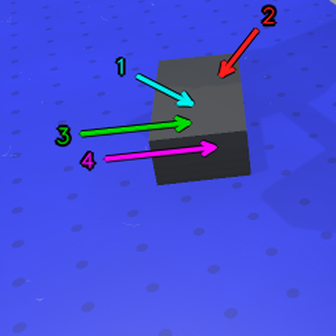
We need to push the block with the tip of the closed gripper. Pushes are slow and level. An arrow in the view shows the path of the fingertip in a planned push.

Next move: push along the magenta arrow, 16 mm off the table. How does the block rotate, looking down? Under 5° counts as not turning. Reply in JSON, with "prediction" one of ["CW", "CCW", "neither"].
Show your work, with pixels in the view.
The push goes from [106, 158] to [214, 147].
In the view, it goes mostly right.
The center of mass is at [201, 113]. Projected to the push's height, it's at [200, 105].
The push's line passes below the center of mass.
Pushing right, below the center of mass, turns it counterclockwise.
Answer: {"prediction": "CCW"}
